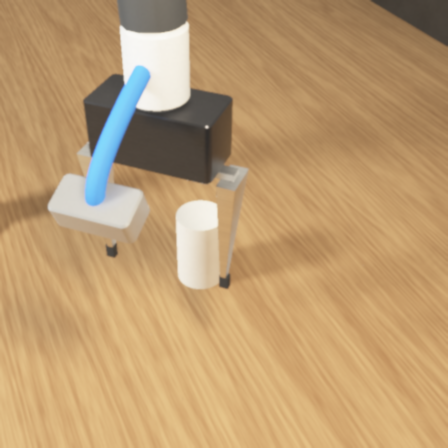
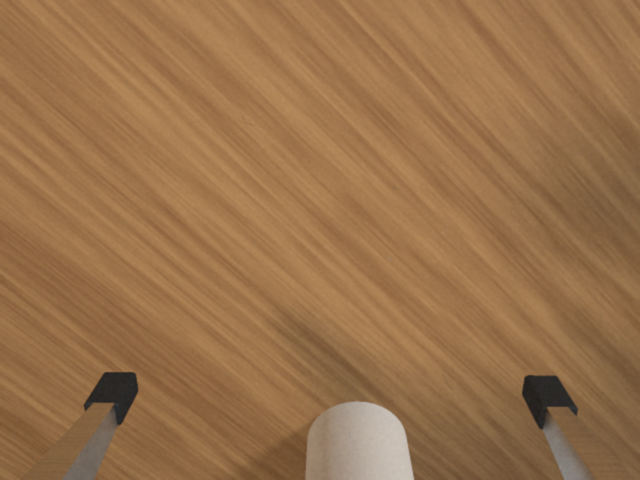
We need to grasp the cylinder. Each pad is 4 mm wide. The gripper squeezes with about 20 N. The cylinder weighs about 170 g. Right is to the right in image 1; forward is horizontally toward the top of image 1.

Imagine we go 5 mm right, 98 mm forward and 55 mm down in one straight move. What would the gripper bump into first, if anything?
Nothing
